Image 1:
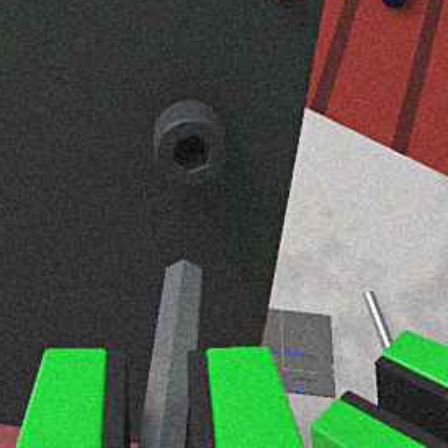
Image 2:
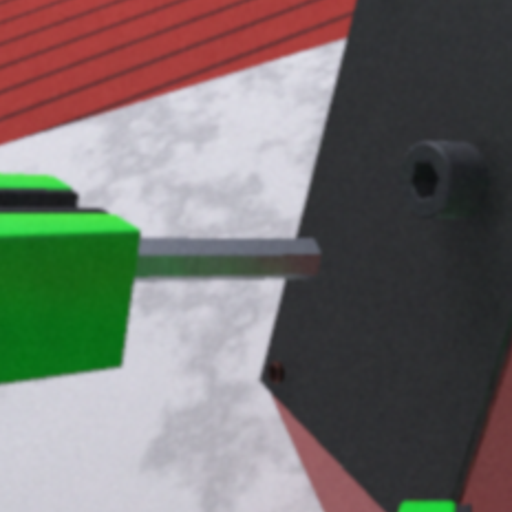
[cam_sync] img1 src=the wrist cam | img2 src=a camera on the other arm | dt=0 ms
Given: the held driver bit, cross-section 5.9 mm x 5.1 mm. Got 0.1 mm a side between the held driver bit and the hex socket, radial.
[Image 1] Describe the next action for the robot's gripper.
Tilt the held driver bit's tail end 6 degrees right, pivoting on its tip. Twist it 10 degrees clockwise, as seen from its tail end. Move the held driver bit 3 mm right and 12 mm toward the camera. Then push it straight in.
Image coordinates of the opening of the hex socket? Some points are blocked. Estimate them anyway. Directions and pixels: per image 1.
(191, 153)
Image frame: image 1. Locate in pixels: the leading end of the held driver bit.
(184, 276)
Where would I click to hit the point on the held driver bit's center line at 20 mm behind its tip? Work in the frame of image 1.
(174, 352)
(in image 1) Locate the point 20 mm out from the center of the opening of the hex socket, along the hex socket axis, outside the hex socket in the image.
(199, 211)
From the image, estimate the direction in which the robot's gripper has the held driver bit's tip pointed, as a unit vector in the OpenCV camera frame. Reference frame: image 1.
[0.16, -0.23, 0.96]
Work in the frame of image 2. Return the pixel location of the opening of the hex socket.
(423, 180)
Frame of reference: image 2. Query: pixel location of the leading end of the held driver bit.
(312, 258)
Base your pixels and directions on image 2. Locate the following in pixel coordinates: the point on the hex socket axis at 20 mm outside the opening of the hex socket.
(313, 180)
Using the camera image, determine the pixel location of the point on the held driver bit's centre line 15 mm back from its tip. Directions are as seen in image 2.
(213, 259)
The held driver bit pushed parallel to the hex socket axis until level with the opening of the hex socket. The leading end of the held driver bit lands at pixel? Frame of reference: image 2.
(401, 252)
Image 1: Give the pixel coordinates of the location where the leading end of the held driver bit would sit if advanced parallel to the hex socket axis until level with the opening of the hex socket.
(179, 223)
